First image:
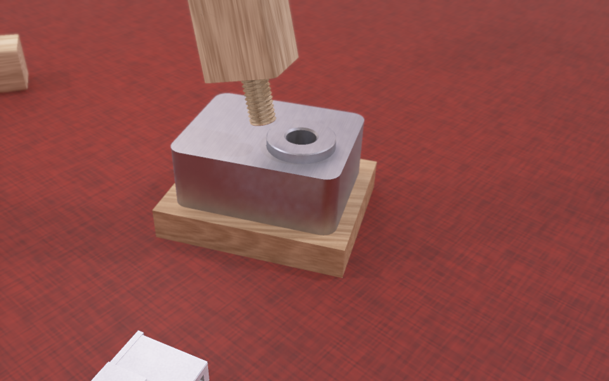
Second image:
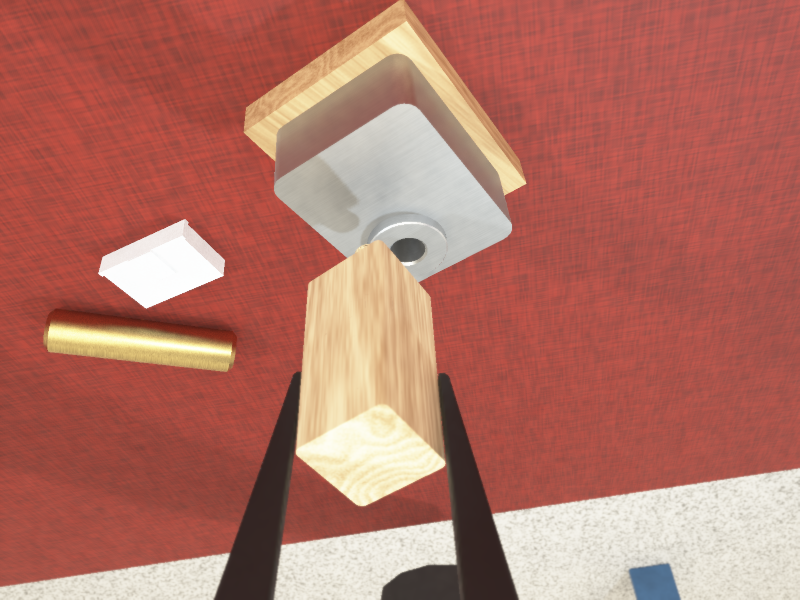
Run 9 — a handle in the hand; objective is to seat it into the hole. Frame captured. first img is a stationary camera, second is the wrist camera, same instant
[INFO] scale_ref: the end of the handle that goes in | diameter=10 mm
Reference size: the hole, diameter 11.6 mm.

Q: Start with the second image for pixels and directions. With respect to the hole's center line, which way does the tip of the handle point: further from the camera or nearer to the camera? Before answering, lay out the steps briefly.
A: Tip at (369, 256)
50 mm back along its center line: (370, 362)
If it were straight, that would be at (379, 391)
The difference has a component of 25.8 px nearer to the camera
At about 2.14 px/mm, that's 25.8 / 2.14 = 12.1 mm
Its tail end leans asin(12.1 / 50) = 14° that way, so its tip points further from the camera
Final answer: further
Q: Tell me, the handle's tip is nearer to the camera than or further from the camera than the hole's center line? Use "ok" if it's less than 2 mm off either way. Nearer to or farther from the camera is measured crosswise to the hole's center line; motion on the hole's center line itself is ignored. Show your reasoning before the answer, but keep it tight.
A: The second image: tip at (369, 256), hole at (407, 251)
The first image: tip at (263, 121), hole at (301, 135)
Let g be the gap along the axis, d the offset away from the second image's camera, and s the offset to the right in the second image
s ≈ -12.4 mm
In the second image it looks -0.1 mm out along the axis: 0.72 g + 0.69 d + 0.03 s = -0.1
In the first image it looks 4.8 mm out along the axis: 0.87 g - 0.36 d + 0.34 s = 4.8
Solving: g = 7.4 mm, d = -7.3 mm
Final answer: nearer
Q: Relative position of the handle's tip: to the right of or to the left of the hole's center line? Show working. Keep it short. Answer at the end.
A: Tip at (369, 256), hole at (407, 251)
Gap along the axis ≈ 7.4 mm
Pushed straight in, it lands at (368, 239)
Its miss has a component of 38.2 px to the left
Scale that way ≈ 3.09 px/mm
Offset = 38.2 / 3.09 = 12.4 mm
Final answer: left
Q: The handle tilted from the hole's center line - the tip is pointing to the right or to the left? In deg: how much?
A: right, 1°
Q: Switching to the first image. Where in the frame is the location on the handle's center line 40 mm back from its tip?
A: (241, 9)
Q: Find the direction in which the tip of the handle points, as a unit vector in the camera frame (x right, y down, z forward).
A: [0.16, 0.89, 0.43]
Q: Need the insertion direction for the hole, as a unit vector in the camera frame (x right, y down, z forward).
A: [-0.03, 0.82, 0.58]
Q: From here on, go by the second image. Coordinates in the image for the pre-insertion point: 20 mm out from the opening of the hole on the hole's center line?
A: (413, 298)
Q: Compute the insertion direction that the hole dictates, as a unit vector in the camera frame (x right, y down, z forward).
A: [-0.08, -0.76, 0.64]
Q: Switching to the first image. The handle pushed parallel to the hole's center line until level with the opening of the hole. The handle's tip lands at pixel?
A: (263, 138)
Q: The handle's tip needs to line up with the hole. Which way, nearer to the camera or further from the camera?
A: further
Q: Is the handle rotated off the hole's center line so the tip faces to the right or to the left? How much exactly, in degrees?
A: right, 10°
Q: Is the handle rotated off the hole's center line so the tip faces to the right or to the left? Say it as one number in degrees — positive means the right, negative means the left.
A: 10
